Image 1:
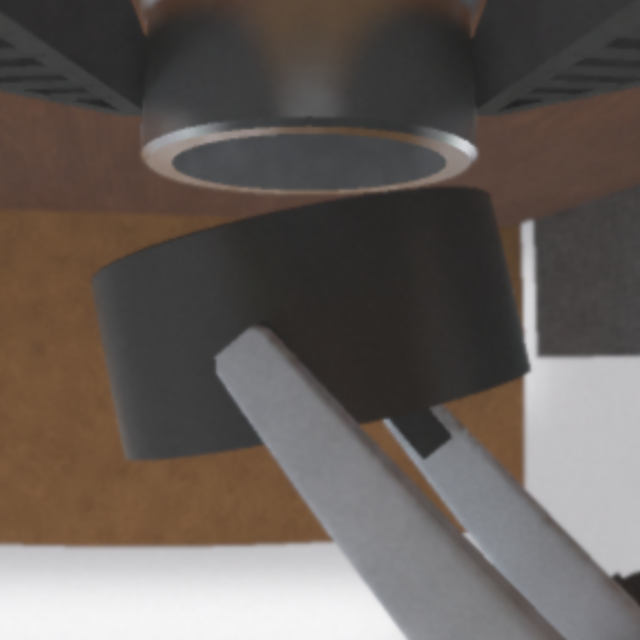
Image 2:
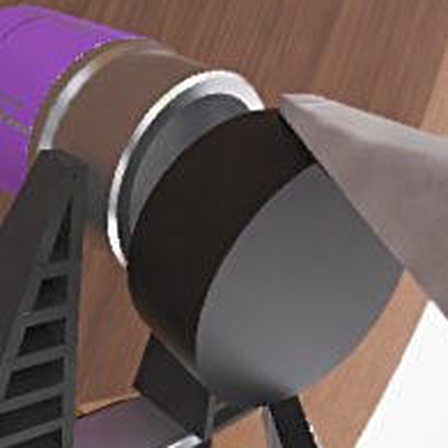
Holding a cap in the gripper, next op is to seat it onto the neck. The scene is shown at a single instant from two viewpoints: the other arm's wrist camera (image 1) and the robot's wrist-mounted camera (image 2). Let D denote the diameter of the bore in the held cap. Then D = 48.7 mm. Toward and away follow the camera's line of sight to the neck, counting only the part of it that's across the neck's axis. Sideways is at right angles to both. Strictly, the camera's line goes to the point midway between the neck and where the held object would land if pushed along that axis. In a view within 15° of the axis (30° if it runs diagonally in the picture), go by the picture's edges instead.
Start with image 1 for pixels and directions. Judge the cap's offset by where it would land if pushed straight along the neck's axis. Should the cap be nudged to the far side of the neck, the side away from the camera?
Yes
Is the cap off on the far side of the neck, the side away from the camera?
No
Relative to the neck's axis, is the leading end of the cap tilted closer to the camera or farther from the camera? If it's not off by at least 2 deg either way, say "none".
none
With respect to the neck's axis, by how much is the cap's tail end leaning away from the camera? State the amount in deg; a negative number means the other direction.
-1
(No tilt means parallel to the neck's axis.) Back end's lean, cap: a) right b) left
a
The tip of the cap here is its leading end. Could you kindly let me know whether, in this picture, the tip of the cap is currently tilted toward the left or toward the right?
The tip is tilted toward the left.
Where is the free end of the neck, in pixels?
(309, 166)
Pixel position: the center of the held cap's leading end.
(291, 243)
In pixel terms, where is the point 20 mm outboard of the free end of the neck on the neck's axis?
(309, 310)
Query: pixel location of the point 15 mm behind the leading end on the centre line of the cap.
(316, 356)
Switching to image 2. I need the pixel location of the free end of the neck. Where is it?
(200, 183)
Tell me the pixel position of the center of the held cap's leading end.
(243, 233)
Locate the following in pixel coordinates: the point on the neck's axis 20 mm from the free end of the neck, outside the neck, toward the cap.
(278, 220)
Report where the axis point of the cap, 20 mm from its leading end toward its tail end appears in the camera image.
(311, 281)
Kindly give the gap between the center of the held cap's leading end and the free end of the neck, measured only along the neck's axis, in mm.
11.6 mm
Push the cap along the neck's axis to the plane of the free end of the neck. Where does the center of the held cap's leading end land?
(201, 212)
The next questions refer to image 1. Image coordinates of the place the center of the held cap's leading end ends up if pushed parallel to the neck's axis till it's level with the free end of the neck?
(291, 155)
